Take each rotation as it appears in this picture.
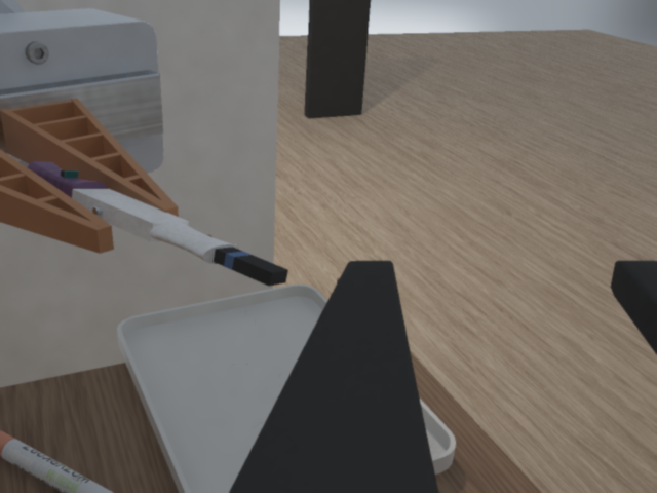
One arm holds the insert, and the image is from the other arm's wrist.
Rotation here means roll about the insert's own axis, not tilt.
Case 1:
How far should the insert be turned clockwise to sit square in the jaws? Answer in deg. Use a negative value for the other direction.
-15.2
